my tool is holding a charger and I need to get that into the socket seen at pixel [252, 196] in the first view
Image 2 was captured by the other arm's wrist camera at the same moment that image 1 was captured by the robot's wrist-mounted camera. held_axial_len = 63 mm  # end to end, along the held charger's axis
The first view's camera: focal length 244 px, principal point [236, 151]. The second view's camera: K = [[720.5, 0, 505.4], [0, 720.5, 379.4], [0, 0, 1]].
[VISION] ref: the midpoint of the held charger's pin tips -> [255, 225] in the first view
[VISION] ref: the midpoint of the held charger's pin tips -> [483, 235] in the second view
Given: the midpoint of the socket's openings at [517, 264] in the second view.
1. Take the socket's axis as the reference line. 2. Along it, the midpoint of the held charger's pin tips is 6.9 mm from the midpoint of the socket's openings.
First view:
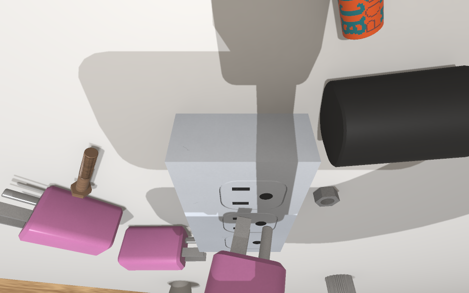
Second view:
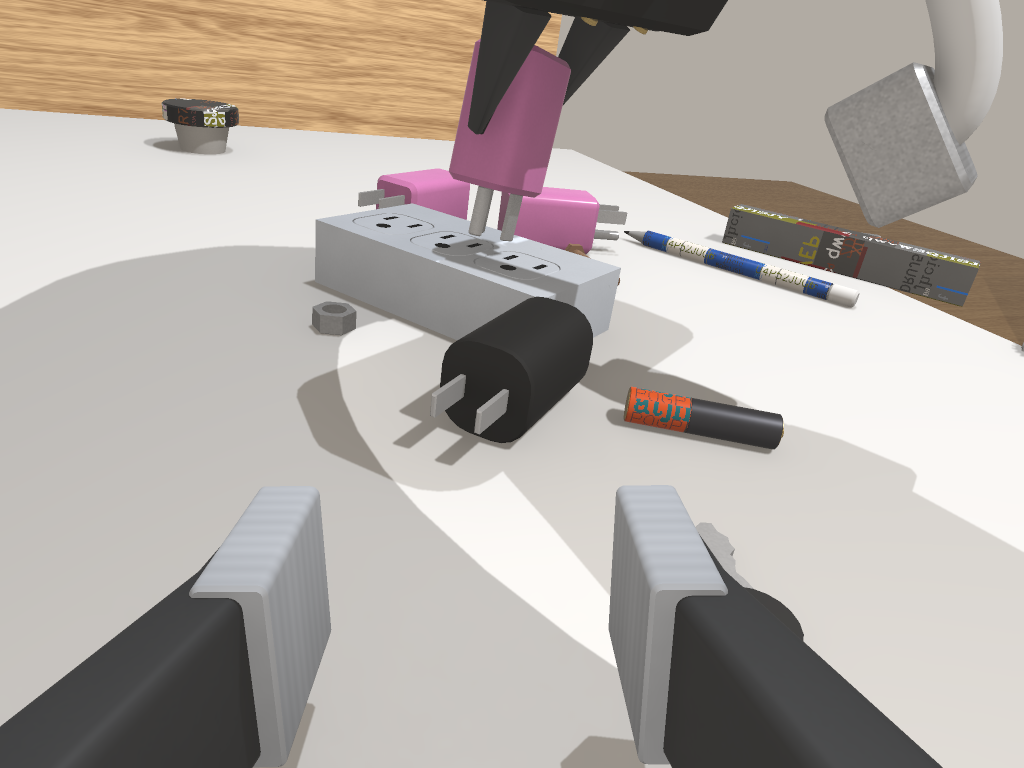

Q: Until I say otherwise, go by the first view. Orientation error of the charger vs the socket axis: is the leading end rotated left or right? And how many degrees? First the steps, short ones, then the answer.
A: Leading end at [255, 225]
20 mm back along its center line: [247, 271]
If it were straight, that would be at [257, 272]
The difference has a component of 9.5 px left
At about 2.43 px/mm, that's 9.5 / 2.43 = 3.9 mm
Its back end leans asin(3.9 / 20) = 11° that way, so its leading end points right
Answer: right, 11°
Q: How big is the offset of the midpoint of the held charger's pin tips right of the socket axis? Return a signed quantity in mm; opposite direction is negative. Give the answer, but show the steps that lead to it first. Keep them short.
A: Leading end at [255, 225], socket at [252, 196]
Gap along the axis ≈ 6.9 mm
Pushed straight in, it lands at [254, 211]
Its miss has a component of 1.2 px right
Scale that way ≈ 2.2 px/mm
Offset = 1.2 / 2.2 = 0.5 mm
Answer: +0.5
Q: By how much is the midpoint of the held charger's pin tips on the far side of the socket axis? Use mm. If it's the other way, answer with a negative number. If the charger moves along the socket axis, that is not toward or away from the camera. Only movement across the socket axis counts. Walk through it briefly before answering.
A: The first view: leading end at [255, 225], socket at [252, 196]
The second view: leading end at [483, 235], socket at [517, 264]
Let g be the gap along the axis, d the offset away from the first view's camera, and s the offset to the right in the first view
s ≈ 0.5 mm
In the first view it looks 13.1 mm out along the axis: 0.88 g + 0.48 d = 13.1
In the second view it looks -13.3 mm across the axis (right is positive): -0.89 d - 0.46 s = -13.3
Solving: g = 6.9 mm, d = 14.7 mm
Answer: +14.7
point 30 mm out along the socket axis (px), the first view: [256, 271]
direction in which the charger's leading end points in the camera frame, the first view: [0.20, -0.77, 0.61]
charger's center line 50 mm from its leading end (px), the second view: [516, 89]
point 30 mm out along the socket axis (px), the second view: [529, 178]
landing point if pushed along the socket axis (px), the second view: [481, 254]
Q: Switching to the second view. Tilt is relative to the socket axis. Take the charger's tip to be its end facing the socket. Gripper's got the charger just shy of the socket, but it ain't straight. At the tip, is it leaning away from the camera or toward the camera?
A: Toward
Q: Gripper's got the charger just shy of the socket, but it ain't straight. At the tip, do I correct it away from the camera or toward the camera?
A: Away
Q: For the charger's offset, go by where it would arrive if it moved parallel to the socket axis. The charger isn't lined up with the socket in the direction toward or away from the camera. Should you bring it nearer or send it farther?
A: Nearer
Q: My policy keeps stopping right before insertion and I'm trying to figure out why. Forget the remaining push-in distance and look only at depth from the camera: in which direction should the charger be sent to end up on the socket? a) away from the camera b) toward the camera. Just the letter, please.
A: b
